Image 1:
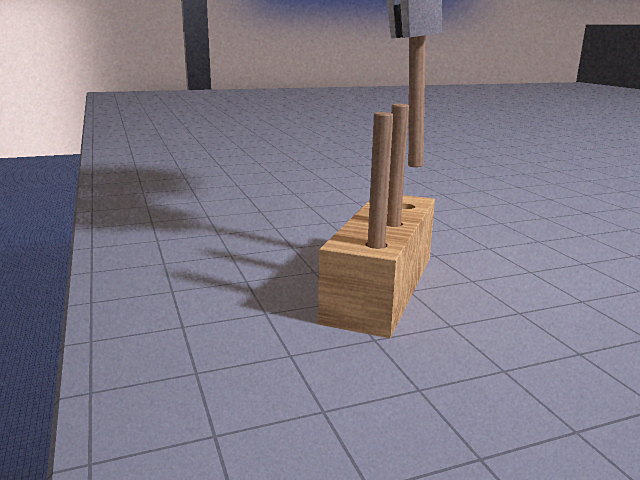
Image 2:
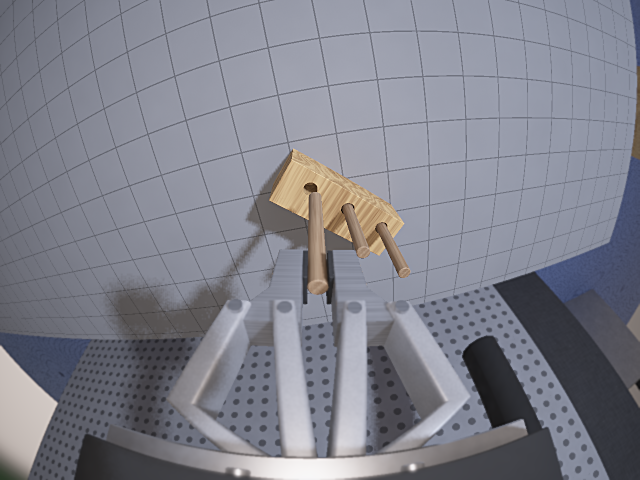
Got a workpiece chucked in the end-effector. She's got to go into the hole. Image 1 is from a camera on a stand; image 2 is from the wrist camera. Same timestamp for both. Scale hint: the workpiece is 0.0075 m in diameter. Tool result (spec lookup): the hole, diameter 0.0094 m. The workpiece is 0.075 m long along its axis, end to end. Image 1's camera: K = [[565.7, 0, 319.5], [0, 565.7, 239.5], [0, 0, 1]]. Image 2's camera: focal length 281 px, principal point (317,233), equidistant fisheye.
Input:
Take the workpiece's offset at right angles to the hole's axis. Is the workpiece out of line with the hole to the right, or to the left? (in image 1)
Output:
right

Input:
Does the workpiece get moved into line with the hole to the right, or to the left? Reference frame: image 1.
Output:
left

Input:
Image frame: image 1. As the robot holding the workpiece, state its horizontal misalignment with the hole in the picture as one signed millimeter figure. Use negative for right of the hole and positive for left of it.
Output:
-3 mm

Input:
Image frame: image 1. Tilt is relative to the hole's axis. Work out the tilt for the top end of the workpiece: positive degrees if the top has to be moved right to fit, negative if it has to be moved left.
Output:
+4°

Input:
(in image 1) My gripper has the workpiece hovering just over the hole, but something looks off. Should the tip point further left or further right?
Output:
Further left.
